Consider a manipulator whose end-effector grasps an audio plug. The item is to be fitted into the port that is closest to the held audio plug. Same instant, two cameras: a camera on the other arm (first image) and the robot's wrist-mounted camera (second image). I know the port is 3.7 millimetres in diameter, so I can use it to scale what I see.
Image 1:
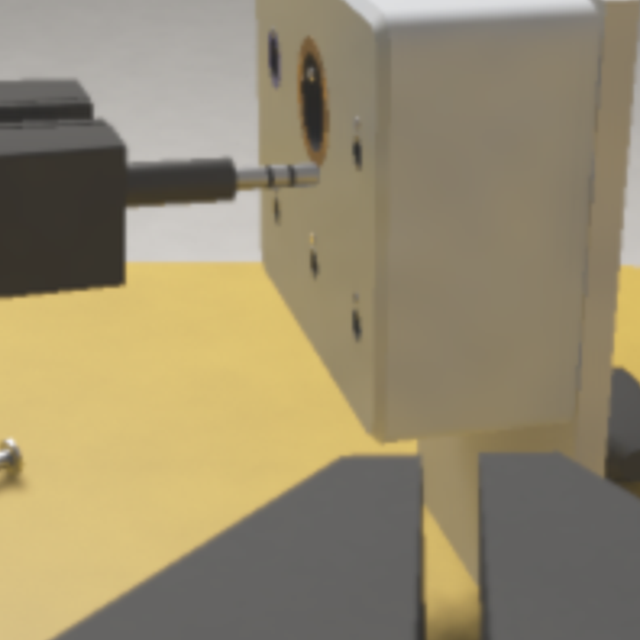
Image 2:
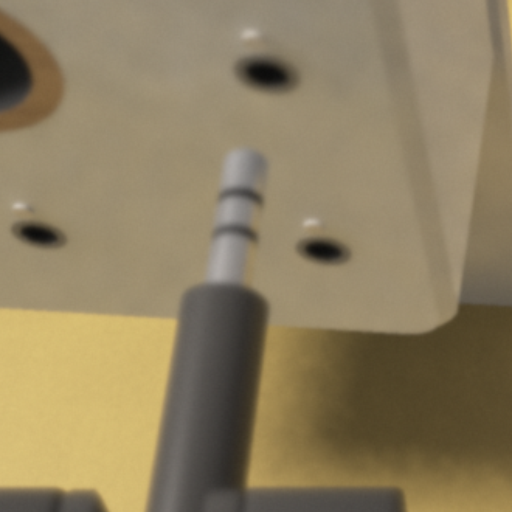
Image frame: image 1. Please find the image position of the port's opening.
[357, 153]
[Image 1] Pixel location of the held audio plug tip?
[317, 174]
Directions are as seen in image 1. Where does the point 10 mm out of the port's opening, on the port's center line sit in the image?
[294, 157]
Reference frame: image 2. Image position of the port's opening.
[266, 74]
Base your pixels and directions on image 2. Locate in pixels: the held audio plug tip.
[247, 157]
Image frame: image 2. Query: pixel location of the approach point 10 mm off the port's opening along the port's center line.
[241, 176]
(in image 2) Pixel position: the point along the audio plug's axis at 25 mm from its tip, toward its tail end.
[205, 438]
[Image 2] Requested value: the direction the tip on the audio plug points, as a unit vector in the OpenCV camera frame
[0.00, -0.77, 0.63]
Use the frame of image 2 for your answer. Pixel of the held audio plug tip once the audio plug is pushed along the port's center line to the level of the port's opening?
[262, 96]
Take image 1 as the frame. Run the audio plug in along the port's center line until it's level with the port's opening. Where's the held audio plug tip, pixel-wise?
[355, 171]
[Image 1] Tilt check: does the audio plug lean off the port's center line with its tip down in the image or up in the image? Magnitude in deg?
down, 1°
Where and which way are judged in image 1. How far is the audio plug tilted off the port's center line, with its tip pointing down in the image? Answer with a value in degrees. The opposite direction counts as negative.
+1
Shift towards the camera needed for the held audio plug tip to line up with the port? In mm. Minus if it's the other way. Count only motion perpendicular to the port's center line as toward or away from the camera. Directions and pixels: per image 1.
+2
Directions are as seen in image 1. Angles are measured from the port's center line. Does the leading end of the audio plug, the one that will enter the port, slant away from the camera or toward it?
away
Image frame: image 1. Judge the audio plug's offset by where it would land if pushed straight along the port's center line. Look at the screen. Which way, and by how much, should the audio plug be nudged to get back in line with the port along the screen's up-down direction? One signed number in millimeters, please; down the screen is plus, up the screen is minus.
-3 mm
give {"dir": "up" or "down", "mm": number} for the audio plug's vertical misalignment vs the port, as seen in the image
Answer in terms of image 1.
{"dir": "down", "mm": 3}
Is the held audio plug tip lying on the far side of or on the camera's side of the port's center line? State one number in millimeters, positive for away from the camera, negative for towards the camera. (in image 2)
+3
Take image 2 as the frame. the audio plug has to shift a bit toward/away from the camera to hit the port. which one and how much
toward, 3 mm
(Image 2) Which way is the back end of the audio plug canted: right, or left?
It's canted right.
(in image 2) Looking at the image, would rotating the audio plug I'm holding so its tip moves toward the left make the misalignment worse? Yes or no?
Yes
